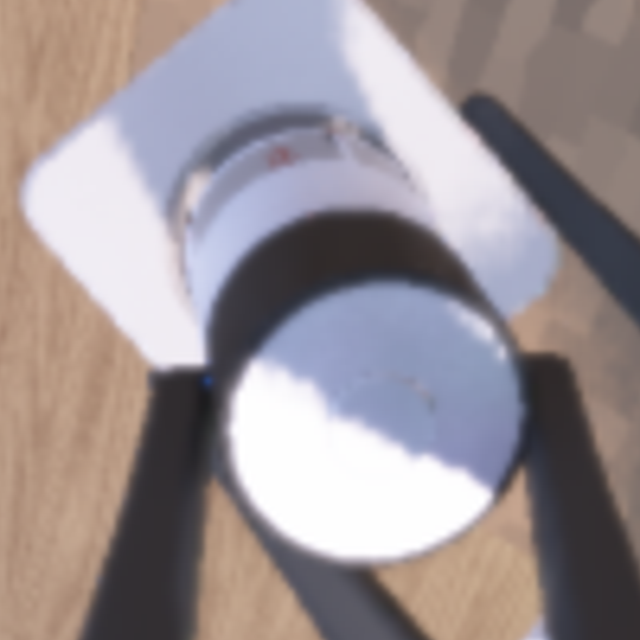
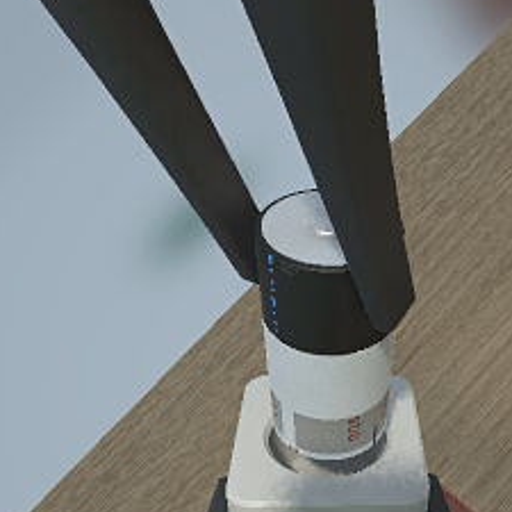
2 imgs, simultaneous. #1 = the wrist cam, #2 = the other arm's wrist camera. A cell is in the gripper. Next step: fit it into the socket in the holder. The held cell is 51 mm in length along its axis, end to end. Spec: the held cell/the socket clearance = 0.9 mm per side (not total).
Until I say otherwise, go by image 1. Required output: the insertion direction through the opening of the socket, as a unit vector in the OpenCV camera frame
[-0.09, -0.10, 0.99]
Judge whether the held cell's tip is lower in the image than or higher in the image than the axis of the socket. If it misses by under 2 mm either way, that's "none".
none
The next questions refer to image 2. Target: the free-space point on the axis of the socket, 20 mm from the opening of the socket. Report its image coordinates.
[327, 361]
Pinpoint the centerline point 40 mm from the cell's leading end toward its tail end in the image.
[330, 272]
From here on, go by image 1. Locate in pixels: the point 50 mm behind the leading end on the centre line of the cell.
[380, 422]
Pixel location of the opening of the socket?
[300, 238]
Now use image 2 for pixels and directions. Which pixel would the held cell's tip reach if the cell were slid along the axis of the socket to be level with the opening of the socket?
[330, 435]
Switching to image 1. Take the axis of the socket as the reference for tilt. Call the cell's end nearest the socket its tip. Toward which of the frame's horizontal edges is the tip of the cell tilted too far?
Toward the top edge
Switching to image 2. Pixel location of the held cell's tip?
[330, 415]
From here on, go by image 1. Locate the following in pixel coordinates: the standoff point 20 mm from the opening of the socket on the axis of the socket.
[297, 266]
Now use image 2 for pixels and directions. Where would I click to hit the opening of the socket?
[328, 433]
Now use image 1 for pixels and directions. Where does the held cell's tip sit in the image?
[307, 247]
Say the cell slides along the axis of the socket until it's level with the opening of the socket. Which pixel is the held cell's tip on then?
[308, 239]
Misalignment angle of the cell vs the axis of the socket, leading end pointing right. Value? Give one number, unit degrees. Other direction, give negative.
-7
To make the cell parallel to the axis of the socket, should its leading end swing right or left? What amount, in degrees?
right, 7°
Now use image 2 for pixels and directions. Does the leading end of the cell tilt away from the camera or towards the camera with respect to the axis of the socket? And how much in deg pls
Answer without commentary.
away, 11°
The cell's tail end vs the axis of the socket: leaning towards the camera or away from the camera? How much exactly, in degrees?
towards, 11°
